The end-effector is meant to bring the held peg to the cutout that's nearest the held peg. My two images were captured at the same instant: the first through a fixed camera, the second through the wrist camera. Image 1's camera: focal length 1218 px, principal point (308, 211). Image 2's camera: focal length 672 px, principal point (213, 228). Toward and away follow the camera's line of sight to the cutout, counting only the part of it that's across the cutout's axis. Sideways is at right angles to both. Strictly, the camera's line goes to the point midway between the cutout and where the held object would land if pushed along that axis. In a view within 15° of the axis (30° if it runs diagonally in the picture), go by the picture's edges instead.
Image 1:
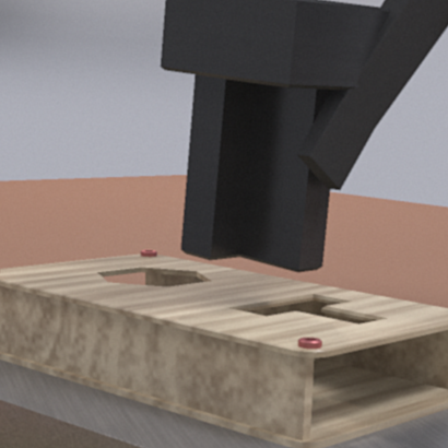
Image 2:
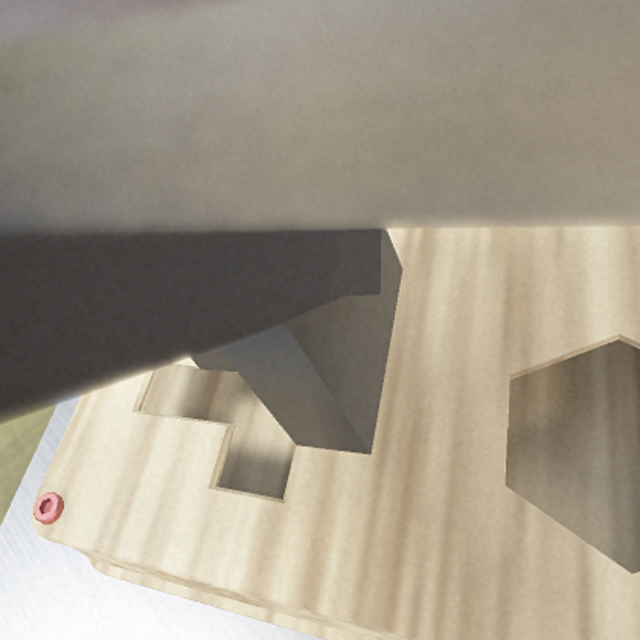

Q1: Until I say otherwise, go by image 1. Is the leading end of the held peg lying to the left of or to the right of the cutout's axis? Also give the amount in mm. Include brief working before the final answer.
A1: Tip at (265, 260), cutout at (321, 310)
Gap along the axis ≈ 13.0 mm
Pushed straight in, it lands at (263, 301)
Its miss has a component of 57.9 px to the left
Scale that way ≈ 3.29 px/mm
Offset = 57.9 / 3.29 = 17.6 mm
Answer: 17.6 mm left
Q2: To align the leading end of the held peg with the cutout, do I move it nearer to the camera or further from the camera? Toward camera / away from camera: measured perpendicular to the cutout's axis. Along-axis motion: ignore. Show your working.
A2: Image 1: tip at (265, 260), cutout at (321, 310)
Image 2: tip at (294, 352), cutout at (220, 392)
Let g be the gap along the axis, d the offset away from image 1's camera, and s the offset to the right in image 1
s ≈ -17.6 mm
In image 1 it looks 14.5 mm out along the axis: 0.98 g + 0.19 d = 14.5
In image 2 it looks -2.8 mm out along the axis: 0.59 g - 0.8 d + 0.14 s = -2.8
Solving: g = 12.9 mm, d = 9.9 mm
Answer: nearer
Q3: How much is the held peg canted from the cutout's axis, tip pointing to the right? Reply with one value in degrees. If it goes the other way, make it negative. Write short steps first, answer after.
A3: Tip at (265, 260)
50 mm back along its center line: (280, 97)
If it were straight, that would be at (272, 96)
The difference has a component of 8.3 px to the right
At about 3.32 px/mm, that's 8.3 / 3.32 = 2.5 mm
Its rear end leans asin(2.5 / 50) = 3° that way, so its tip points to the left
Answer: -3
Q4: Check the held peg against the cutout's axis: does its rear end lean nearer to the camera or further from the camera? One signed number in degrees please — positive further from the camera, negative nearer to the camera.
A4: -2
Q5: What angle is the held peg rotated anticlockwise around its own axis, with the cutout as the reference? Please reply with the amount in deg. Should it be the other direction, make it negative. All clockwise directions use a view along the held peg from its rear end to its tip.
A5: 0
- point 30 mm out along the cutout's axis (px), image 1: (325, 211)
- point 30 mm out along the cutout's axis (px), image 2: (160, 314)
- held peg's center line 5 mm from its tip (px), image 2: (284, 338)
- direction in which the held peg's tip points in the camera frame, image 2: [0.43, 0.64, 0.64]
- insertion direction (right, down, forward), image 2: [0.37, 0.64, 0.67]
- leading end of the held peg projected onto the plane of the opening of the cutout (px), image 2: (312, 385)
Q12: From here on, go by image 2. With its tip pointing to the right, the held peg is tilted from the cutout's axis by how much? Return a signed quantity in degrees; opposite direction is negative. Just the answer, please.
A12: 3
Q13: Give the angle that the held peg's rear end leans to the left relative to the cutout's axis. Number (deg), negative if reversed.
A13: 3
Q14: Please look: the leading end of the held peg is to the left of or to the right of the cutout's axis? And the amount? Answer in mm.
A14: 16.8 mm right
